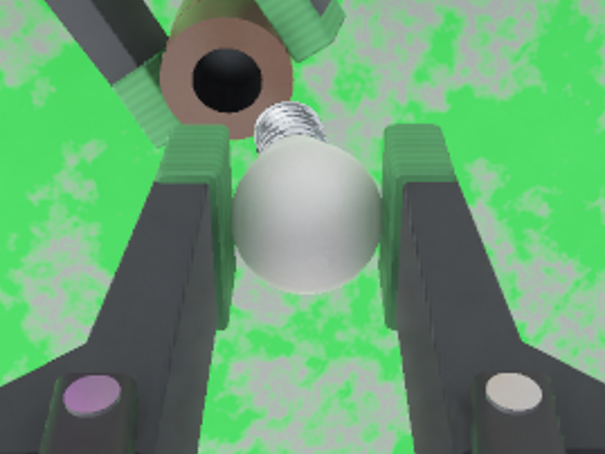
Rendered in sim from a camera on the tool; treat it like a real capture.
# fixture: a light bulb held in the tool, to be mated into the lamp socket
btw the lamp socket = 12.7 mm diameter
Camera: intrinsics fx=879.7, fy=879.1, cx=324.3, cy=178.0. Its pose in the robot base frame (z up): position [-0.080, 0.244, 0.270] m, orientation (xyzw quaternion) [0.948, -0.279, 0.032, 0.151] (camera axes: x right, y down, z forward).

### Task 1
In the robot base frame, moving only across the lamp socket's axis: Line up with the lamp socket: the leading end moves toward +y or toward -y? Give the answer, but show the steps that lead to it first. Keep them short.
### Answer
Move to the right ≈ -11.0 mm, along [0.81, -0.58, 0.08]
Move away from the viewer ≈ -3.1 mm, along [-0.54, -0.80, -0.24]
y: -11.0 × -0.58 + -3.1 × -0.8 = 8.9 mm
Answer: +y
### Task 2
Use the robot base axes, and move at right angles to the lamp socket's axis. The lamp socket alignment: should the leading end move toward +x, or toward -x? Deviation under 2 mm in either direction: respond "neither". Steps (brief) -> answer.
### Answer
Move to the right ≈ -11.0 mm, along [0.81, -0.58, 0.08]
Move away from the viewer ≈ -3.1 mm, along [-0.54, -0.80, -0.24]
x: -11.0 × 0.81 + -3.1 × -0.54 = -7.2 mm
Answer: -x
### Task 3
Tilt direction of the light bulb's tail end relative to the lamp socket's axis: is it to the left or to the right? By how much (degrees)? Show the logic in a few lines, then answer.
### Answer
Leading end at (287, 129)
30 mm back along its center line: (310, 234)
If it were straight, that would be at (290, 224)
The difference has a component of 20.9 px to the right
At about 7.04 px/mm, that's 20.9 / 7.04 = 3.0 mm
Its tail end leans asin(3.0 / 30) = 6° that way, so its leading end points to the left
Answer: right, 6 degrees
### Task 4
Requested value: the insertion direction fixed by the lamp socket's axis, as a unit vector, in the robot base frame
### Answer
[0.20, 0.16, -0.97]
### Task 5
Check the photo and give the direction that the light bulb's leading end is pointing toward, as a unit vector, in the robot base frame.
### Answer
[0.15, 0.26, -0.95]
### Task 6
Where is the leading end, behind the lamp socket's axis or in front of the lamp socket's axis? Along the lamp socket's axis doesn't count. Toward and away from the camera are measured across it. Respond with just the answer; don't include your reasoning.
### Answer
behind
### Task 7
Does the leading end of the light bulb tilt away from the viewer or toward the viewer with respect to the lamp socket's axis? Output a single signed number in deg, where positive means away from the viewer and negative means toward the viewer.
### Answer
-3
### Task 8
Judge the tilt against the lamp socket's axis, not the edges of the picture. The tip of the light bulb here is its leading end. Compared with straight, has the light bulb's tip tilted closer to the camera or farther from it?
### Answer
Closer to the camera.
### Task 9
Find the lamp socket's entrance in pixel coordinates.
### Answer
(227, 81)
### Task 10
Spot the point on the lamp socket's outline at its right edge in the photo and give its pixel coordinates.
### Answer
(262, 83)
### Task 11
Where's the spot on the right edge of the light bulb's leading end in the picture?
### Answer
(321, 129)
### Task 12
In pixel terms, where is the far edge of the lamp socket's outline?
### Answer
(226, 113)
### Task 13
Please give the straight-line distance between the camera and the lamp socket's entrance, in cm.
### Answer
16.0 cm
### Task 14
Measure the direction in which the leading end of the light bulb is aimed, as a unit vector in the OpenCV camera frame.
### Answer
[-0.14, -0.54, 0.83]
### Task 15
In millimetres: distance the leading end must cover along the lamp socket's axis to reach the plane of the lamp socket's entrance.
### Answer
12.3 mm
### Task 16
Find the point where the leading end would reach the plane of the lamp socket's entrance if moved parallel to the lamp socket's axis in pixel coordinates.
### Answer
(287, 99)
